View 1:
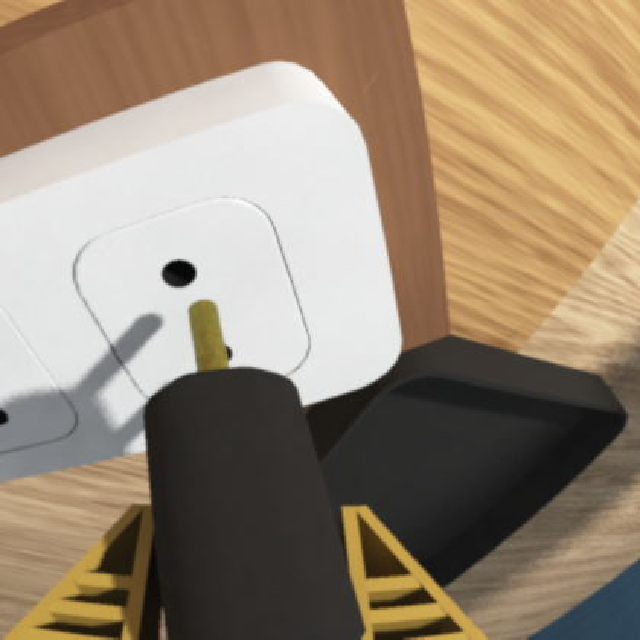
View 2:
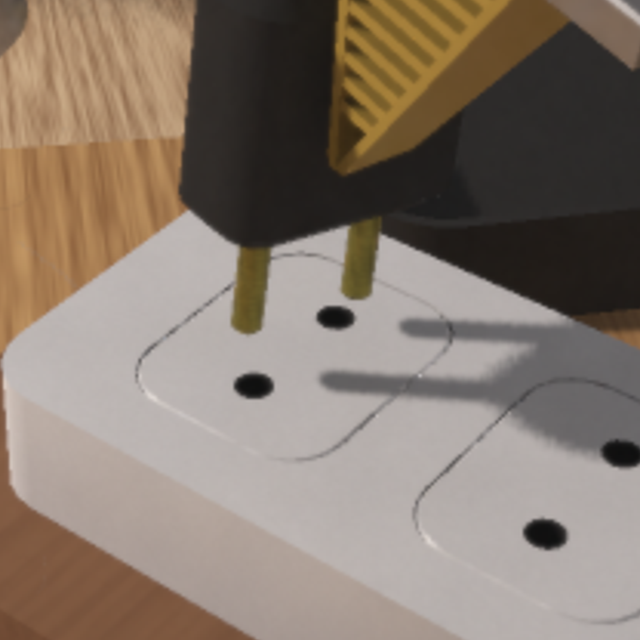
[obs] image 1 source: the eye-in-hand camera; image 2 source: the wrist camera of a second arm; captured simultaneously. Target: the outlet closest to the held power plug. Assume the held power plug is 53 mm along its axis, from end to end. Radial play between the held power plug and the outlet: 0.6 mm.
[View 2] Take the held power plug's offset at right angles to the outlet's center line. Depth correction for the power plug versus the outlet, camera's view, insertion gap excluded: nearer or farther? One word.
nearer

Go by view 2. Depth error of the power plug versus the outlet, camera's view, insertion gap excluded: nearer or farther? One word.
farther

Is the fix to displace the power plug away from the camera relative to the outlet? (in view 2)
No

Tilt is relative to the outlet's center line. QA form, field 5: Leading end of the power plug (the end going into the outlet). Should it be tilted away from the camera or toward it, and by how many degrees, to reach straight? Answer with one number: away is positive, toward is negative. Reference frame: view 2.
7°

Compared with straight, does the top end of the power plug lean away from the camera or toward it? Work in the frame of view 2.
away

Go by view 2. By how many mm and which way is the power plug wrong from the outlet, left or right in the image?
0.7 mm right

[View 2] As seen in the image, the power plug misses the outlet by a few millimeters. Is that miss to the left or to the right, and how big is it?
To the right, 0.7 mm

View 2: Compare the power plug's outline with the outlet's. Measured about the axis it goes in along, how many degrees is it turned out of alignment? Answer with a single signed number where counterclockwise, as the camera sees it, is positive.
-16 degrees

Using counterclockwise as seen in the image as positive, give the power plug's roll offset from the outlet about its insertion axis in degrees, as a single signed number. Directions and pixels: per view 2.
-16

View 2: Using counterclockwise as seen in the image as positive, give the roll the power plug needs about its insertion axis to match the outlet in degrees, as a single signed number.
16

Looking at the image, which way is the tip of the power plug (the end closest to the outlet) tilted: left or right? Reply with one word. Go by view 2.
left

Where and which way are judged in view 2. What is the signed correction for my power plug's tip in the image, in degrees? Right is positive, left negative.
5°

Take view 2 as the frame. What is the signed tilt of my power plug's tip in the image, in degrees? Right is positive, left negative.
-5°
